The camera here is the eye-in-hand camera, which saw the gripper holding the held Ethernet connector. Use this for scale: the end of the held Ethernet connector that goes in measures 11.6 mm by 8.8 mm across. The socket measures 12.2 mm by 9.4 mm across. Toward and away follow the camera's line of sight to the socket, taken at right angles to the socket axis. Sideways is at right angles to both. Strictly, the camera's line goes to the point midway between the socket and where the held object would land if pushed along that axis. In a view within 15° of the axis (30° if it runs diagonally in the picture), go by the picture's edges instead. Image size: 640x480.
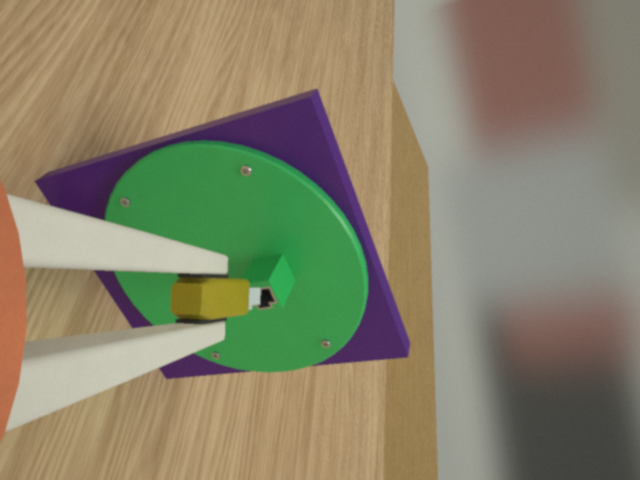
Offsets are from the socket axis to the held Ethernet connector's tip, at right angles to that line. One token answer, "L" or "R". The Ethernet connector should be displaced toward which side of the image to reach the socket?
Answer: R

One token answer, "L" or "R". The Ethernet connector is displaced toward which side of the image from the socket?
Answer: L

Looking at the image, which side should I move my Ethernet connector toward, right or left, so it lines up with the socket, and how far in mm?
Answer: Right, 5 mm

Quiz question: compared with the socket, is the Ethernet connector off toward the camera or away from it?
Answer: Toward it

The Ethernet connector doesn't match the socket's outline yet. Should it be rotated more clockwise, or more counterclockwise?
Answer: It should be rotated more counterclockwise.

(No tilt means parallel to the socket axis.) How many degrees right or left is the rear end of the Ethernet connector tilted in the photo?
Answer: 19° left.

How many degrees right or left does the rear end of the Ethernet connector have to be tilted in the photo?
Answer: 19° right.

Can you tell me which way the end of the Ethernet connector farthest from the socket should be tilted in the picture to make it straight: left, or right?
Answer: Right

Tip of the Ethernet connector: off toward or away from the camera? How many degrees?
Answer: Away, 33°

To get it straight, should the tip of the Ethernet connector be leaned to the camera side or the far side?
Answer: Lean it 33° to the camera side.
